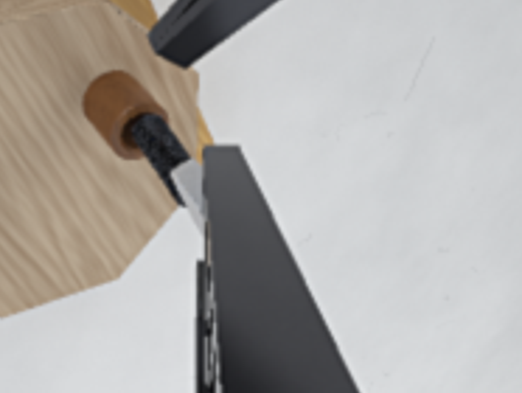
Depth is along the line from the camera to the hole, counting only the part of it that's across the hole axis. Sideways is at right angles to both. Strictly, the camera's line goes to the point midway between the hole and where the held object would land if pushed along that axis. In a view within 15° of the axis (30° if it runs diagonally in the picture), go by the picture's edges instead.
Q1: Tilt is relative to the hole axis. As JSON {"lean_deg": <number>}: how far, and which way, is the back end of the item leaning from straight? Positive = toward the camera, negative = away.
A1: {"lean_deg": -7}
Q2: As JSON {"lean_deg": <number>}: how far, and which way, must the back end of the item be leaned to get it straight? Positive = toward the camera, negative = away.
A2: {"lean_deg": 7}
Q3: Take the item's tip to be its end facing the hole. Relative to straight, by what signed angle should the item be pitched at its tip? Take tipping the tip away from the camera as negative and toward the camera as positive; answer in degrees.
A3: -7°
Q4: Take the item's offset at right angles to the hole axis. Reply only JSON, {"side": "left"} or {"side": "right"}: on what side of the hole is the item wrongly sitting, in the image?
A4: {"side": "right"}
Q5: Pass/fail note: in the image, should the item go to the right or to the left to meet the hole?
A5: To the left
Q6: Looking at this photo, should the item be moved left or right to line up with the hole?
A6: It should be moved left.
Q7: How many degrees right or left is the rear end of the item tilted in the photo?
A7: 6° left.
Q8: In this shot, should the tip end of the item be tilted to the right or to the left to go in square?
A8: It should be tilted to the left.
